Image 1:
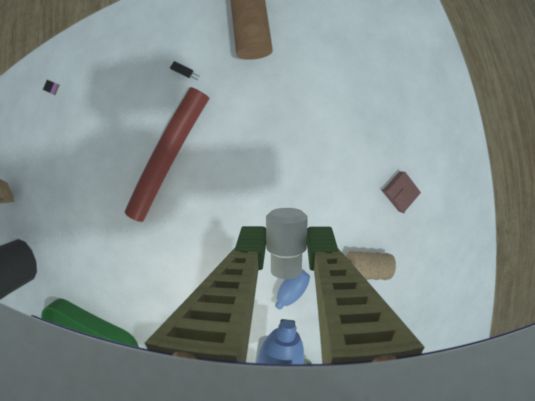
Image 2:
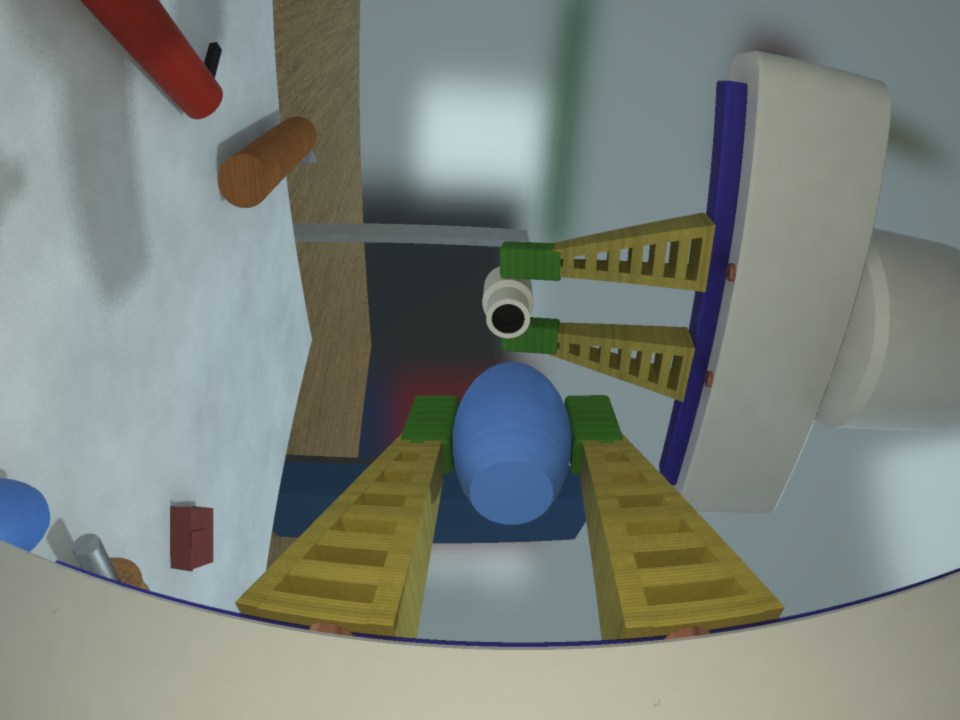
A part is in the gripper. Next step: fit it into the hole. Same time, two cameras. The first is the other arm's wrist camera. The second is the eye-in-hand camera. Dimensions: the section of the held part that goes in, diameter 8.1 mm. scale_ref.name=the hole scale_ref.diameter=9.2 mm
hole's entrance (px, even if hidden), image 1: [286, 271]
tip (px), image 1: [288, 324]
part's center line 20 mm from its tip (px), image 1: [281, 354]
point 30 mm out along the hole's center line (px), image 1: [285, 329]
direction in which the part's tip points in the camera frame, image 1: [0.11, -0.96, -0.26]
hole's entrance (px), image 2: [508, 319]
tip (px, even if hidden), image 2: [512, 375]
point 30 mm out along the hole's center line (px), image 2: [508, 379]
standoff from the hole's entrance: 26.2 mm
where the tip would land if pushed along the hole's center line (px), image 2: [511, 323]
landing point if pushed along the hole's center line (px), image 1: [289, 272]

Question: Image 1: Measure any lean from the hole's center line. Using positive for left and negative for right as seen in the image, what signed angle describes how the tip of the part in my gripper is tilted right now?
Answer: -7°

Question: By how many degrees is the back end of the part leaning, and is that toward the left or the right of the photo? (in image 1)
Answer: 7°, toward the left.

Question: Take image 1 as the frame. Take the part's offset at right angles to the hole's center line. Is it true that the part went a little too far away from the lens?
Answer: No

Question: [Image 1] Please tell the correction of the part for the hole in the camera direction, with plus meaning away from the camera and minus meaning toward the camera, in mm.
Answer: +0.9 mm

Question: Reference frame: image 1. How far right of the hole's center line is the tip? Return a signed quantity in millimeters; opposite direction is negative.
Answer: 1.3

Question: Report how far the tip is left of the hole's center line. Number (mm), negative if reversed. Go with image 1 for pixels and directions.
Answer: -1.3

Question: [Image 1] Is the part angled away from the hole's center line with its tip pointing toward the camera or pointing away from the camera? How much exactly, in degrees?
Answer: 0 degrees
